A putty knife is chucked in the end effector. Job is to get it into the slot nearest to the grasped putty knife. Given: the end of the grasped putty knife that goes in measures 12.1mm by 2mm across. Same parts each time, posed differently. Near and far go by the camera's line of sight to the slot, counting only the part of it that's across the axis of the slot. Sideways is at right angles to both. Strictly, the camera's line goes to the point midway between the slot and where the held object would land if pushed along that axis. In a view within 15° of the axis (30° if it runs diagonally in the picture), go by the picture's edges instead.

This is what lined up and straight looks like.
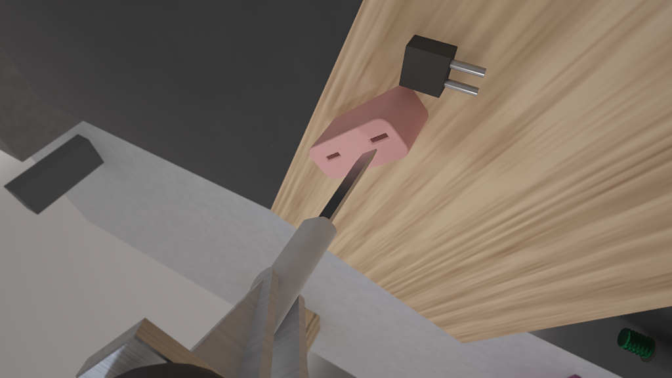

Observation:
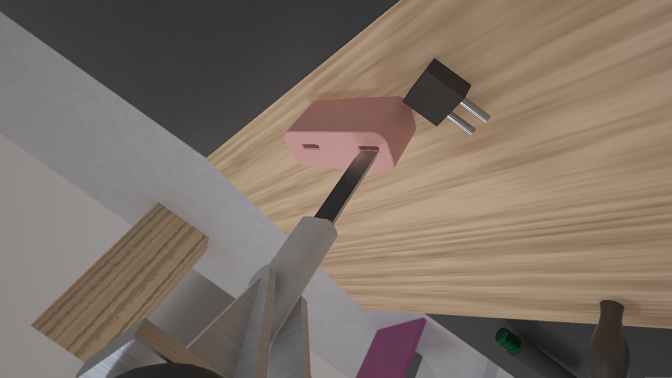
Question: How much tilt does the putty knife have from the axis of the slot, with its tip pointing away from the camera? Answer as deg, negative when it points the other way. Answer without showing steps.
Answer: 0.2
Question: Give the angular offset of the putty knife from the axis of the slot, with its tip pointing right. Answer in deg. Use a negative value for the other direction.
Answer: 0.0
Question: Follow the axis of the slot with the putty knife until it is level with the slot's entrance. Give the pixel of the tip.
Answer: [371, 149]

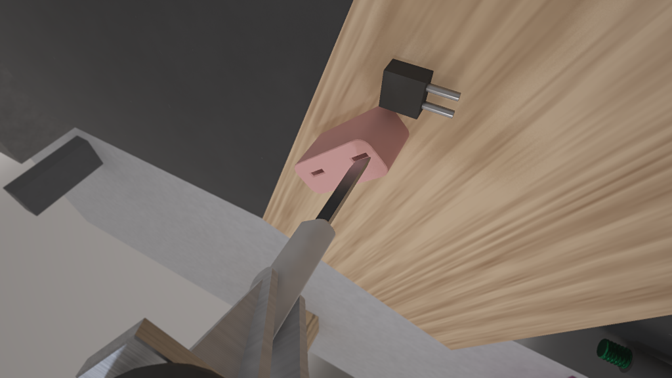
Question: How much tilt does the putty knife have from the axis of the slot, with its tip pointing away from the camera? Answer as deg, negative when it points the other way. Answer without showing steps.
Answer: 5.3
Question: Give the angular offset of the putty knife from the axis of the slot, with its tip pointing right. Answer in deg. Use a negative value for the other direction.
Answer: -0.4
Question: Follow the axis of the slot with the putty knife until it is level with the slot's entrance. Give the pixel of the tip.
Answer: [365, 155]

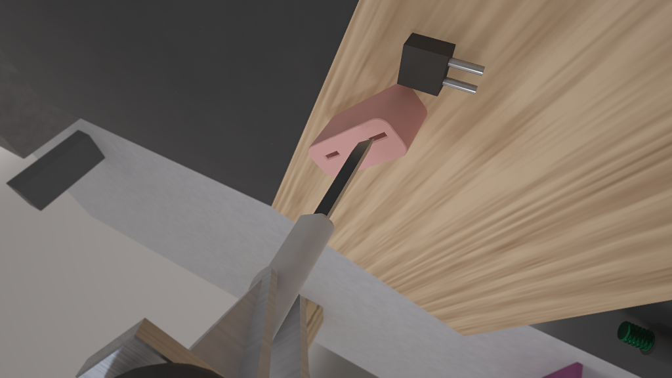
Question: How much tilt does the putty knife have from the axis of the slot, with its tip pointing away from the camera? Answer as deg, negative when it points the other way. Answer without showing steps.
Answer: -2.5
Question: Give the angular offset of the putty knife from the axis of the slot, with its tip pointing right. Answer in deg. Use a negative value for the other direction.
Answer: -1.9
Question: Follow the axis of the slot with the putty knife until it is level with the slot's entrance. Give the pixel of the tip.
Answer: [374, 127]

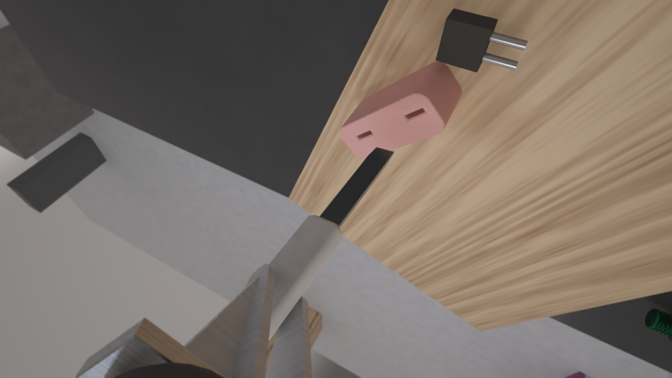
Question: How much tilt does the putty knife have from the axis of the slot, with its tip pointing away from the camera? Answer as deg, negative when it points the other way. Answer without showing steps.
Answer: -5.4
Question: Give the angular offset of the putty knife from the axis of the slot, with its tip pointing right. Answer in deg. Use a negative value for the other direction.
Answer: 4.4
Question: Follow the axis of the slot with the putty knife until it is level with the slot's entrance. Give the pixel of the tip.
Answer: [406, 115]

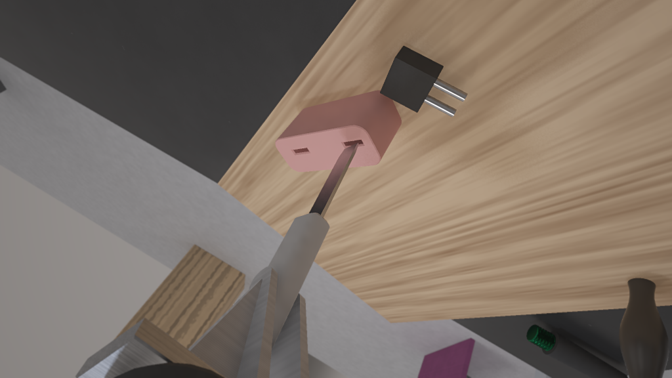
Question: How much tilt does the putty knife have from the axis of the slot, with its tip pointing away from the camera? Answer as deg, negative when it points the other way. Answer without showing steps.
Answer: 2.3
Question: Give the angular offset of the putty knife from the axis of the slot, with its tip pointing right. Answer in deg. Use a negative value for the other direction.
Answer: -4.6
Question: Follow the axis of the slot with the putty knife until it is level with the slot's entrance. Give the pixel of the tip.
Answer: [353, 144]

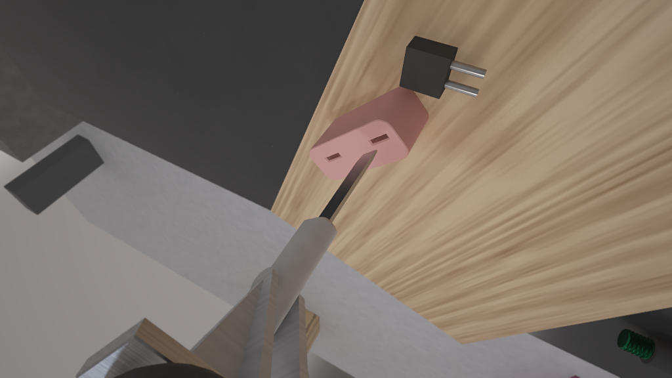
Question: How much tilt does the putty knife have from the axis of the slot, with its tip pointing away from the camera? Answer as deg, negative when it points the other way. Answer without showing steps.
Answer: 0.2
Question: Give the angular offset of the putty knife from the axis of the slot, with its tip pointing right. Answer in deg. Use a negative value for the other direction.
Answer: 0.1
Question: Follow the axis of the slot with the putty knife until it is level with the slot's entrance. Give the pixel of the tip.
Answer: [378, 139]

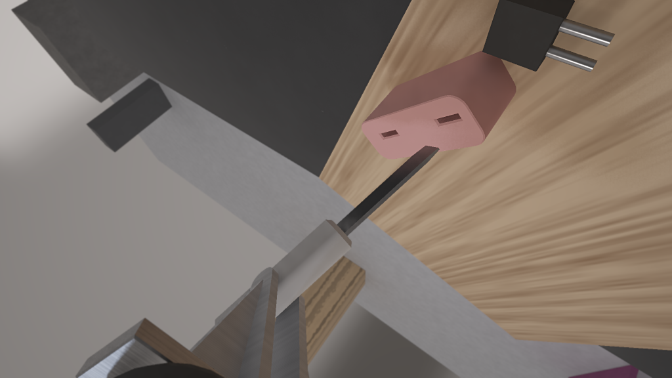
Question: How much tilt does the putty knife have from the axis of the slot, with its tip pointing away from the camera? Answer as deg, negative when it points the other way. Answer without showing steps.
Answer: -16.7
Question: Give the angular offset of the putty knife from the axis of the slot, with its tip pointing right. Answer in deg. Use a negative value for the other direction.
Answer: 10.4
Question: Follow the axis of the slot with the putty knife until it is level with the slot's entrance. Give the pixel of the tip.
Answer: [450, 123]
